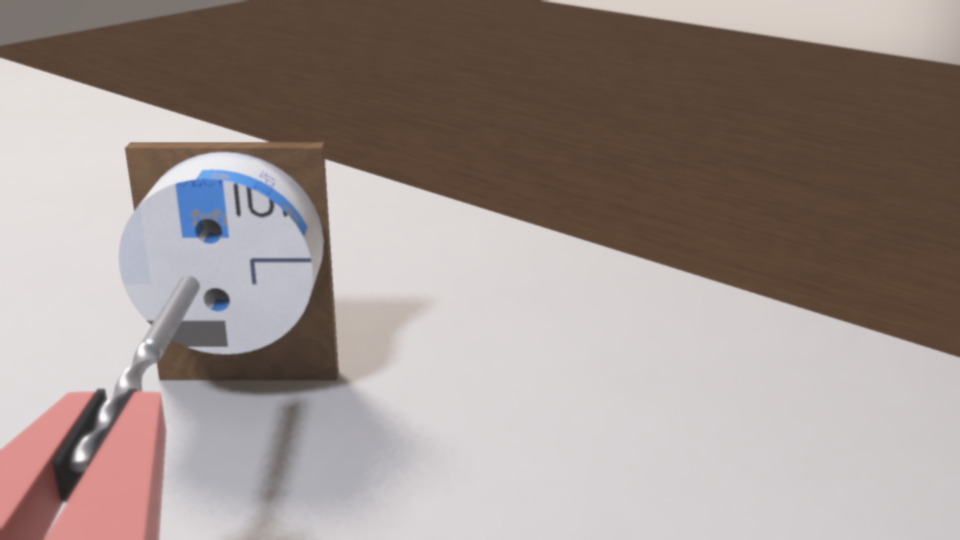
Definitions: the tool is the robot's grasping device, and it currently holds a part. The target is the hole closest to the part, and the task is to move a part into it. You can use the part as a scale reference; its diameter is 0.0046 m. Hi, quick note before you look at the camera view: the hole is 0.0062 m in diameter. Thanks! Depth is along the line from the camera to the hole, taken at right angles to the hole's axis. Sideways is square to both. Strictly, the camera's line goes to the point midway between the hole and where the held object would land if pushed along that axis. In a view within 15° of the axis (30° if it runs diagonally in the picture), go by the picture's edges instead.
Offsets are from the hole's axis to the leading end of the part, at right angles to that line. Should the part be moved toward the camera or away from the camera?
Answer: toward the camera
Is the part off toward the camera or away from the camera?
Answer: away from the camera
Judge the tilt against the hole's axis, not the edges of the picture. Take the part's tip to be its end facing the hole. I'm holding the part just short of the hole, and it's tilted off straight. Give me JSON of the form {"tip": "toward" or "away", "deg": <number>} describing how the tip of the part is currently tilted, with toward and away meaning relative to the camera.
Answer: {"tip": "away", "deg": 2}
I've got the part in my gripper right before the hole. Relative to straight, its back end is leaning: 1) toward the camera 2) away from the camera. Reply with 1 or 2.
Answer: 1
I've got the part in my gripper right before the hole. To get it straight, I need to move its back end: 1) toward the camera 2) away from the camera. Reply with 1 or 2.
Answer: 2
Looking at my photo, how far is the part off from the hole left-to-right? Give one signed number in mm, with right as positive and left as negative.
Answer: +2.2 mm
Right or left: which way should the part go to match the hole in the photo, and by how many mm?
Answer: Left, 2.2 mm
